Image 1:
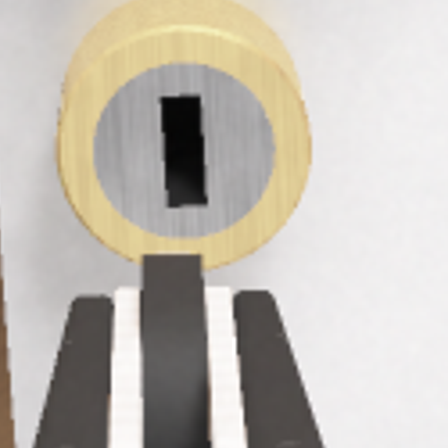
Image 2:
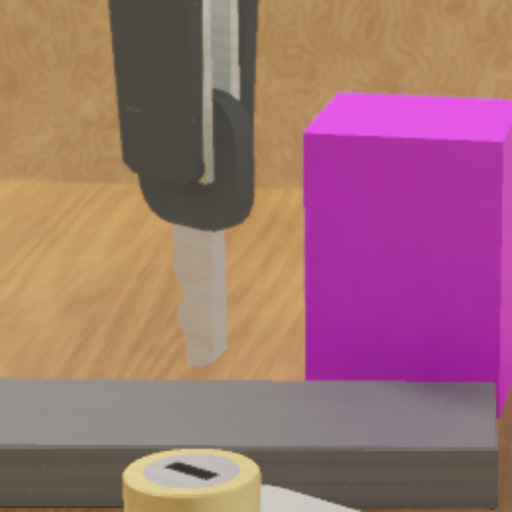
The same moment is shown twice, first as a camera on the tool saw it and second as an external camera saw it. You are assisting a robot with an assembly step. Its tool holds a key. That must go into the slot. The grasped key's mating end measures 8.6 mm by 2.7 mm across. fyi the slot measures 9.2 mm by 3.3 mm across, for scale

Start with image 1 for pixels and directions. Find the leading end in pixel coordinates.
(171, 270)
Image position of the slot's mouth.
(183, 151)
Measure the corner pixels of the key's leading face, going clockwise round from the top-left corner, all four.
(152, 253), (189, 252), (190, 286), (153, 287)
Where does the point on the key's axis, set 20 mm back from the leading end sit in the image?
(175, 372)
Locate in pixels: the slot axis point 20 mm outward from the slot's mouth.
(188, 229)
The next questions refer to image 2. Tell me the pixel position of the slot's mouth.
(191, 471)
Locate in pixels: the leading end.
(200, 363)
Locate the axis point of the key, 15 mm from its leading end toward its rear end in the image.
(197, 265)
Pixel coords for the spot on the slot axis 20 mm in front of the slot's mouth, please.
(188, 344)
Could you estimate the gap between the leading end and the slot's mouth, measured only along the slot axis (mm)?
18.2 mm
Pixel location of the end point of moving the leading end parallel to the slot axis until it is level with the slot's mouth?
(202, 478)
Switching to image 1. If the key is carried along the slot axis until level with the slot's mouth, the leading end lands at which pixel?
(169, 195)
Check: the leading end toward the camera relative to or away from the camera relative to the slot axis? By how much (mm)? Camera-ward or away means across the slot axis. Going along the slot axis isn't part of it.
Away, 3.6 mm
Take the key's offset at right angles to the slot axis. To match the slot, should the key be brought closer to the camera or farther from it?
Closer
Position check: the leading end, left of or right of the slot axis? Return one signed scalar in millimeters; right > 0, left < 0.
-1.3
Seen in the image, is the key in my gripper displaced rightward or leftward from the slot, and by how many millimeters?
Leftward, 1.3 mm
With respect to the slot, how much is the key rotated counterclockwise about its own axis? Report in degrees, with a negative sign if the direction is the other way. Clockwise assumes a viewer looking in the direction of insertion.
-2
